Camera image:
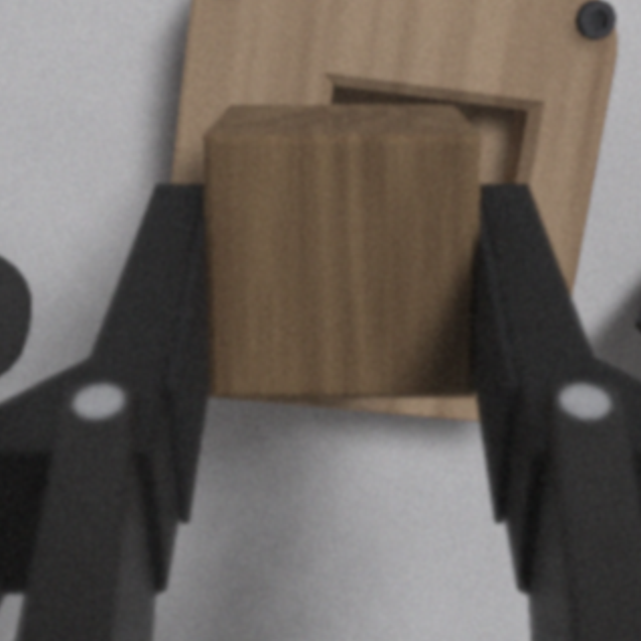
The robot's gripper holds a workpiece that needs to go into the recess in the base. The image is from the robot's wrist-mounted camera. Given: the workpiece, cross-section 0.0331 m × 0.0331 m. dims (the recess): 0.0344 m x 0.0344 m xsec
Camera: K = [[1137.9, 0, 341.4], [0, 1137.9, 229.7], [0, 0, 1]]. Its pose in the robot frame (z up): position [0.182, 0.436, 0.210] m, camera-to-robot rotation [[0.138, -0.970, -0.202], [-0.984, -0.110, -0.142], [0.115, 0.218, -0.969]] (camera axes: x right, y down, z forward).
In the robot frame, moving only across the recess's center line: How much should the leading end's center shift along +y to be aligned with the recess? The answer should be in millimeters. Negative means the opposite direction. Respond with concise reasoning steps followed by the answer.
Move right ≈ 15.7 mm, along [0.14, -0.99, 0.00]
Move down in the image ≈ 2.1 mm, along [-0.99, -0.14, 0.00]
y: 15.7 × -0.99 + 2.1 × -0.14 = -15.8 mm
Answer: -15.8
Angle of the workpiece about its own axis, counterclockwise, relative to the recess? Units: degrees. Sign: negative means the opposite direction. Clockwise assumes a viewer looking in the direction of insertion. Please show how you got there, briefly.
Across its leading end, its midline runs from (239, 212) to (444, 212)
Matched to the recess, that would run from (239, 198) to (443, 226)
So it's rolled about 8° counterclockwise
Answer: 8
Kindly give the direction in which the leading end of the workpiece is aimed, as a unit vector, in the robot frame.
[0.01, -0.12, -0.99]
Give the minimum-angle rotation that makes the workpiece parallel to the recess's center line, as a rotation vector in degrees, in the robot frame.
[7, 1, 0]
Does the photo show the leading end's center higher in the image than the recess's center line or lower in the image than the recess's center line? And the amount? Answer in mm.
Higher, 2.1 mm
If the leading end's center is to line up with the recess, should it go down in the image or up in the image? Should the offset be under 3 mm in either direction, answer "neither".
neither
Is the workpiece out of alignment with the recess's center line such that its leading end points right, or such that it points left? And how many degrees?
Right, 7°
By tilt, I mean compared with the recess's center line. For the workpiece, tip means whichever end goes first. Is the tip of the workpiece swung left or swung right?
It's swung right.
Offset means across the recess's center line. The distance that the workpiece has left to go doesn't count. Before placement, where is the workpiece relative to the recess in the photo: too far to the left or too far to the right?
It's too far to the left.
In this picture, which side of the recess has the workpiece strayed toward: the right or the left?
It has strayed toward the left.
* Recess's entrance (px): (418, 198)
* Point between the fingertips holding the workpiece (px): (341, 247)
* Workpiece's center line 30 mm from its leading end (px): (341, 259)
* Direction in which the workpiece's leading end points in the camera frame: [0.00, -0.21, 0.98]
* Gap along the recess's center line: 20.7 mm
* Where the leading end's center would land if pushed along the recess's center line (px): (327, 187)
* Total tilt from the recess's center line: 7°
